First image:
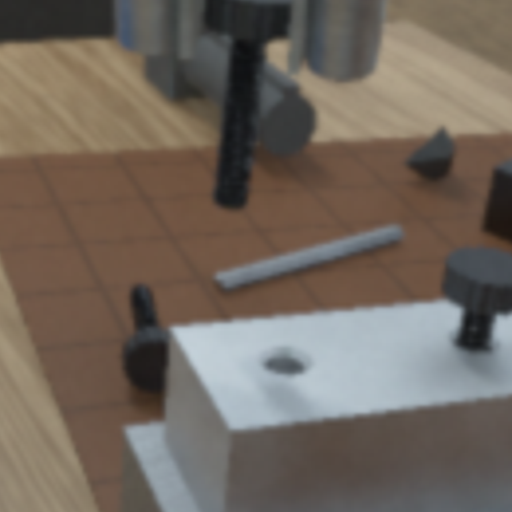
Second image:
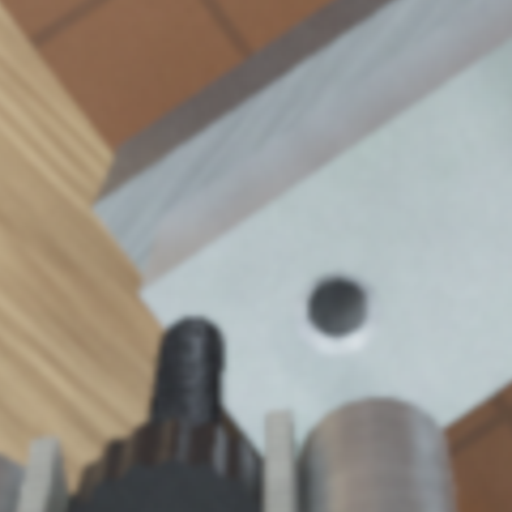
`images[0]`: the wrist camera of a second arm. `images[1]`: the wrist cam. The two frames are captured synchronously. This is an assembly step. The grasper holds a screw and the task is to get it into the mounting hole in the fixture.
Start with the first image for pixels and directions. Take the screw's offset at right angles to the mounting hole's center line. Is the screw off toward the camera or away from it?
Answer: away

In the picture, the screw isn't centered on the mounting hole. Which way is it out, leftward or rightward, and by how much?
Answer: Leftward, 11.6 mm

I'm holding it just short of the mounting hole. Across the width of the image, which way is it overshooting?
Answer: To the left.

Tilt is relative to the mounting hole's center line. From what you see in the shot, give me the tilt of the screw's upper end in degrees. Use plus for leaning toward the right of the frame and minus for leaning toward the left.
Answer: 1.5°

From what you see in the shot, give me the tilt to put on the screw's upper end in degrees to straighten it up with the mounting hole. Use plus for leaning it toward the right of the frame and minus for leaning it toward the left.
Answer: -1.5°
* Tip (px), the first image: (229, 202)
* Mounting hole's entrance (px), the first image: (285, 360)
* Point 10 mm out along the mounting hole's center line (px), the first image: (292, 306)
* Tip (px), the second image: (192, 346)
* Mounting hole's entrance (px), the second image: (338, 312)
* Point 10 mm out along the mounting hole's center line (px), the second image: (340, 353)
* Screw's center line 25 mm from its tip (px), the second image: (176, 491)
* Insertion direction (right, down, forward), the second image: [-0.11, -0.13, 0.99]
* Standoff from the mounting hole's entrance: 22.5 mm
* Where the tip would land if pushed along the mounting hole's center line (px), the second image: (209, 254)
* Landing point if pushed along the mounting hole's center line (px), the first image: (218, 325)
